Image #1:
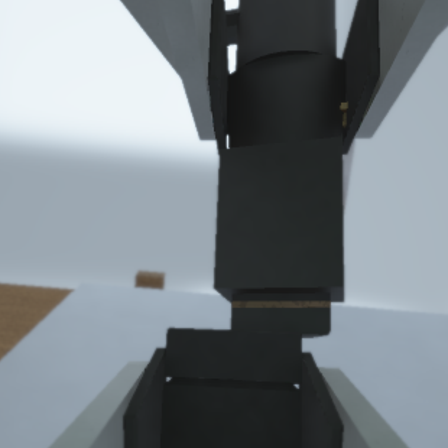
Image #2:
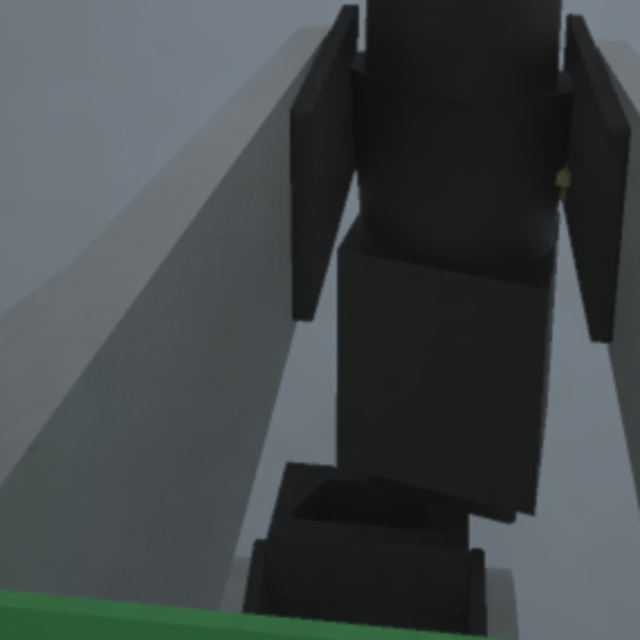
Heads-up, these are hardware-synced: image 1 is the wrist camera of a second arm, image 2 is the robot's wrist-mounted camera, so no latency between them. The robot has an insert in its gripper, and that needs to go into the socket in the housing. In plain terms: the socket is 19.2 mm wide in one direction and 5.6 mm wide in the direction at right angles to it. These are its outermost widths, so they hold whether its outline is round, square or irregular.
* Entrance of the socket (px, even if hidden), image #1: (234, 333)
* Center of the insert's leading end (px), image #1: (280, 335)
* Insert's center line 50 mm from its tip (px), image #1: (284, 99)
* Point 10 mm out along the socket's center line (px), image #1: (235, 281)
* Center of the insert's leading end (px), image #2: (444, 489)
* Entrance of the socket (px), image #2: (372, 503)
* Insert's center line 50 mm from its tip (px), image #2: (457, 119)
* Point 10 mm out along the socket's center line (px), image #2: (373, 434)
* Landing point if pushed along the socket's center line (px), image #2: (444, 490)
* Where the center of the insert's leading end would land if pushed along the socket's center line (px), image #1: (280, 336)
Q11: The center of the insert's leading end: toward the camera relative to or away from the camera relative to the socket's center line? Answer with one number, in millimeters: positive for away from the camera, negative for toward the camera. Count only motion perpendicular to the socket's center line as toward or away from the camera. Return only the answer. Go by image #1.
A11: +2.7
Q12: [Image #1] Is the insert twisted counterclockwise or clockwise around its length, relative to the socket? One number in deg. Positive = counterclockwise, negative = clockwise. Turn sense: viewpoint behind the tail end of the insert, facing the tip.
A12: -11
